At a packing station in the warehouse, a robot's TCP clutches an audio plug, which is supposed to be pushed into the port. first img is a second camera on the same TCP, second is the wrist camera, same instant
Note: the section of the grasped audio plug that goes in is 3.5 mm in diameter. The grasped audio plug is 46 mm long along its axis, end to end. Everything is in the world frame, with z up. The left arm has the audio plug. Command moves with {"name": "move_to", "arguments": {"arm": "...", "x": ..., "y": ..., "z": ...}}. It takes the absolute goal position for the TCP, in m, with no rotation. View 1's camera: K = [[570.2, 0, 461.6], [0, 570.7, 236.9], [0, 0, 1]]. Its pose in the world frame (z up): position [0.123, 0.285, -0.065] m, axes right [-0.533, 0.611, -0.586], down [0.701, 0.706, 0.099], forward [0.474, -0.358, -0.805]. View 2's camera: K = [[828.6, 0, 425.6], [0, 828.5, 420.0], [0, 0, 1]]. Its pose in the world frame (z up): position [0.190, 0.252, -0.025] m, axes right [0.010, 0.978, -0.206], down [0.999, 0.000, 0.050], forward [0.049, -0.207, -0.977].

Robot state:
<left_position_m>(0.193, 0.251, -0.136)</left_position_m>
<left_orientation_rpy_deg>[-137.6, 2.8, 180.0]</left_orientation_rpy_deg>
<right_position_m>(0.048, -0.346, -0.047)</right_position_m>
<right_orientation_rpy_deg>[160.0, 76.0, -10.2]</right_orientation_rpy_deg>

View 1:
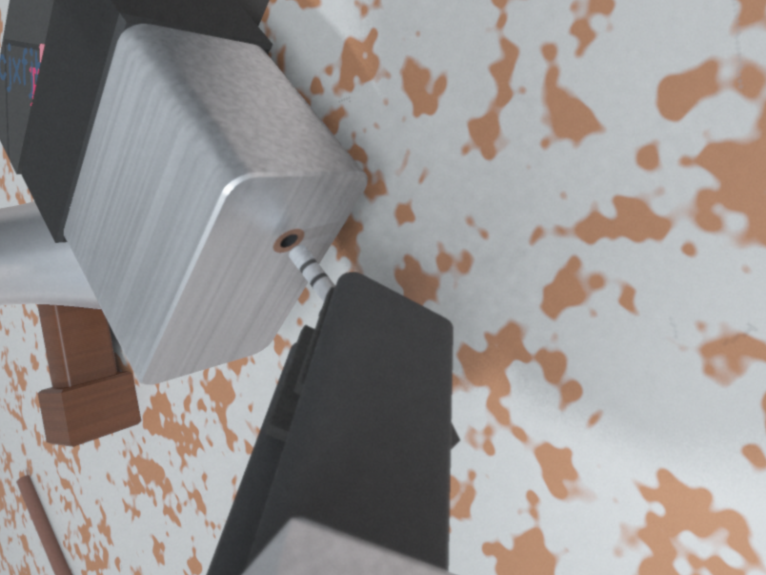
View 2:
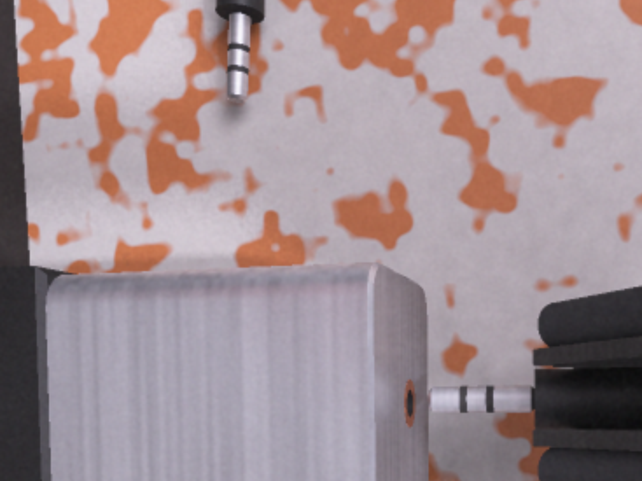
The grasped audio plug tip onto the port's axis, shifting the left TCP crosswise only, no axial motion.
{"name": "move_to", "arguments": {"arm": "left", "x": 0.194, "y": 0.251, "z": -0.136}}
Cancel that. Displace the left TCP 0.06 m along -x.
{"name": "move_to", "arguments": {"arm": "left", "x": 0.133, "y": 0.251, "z": -0.136}}
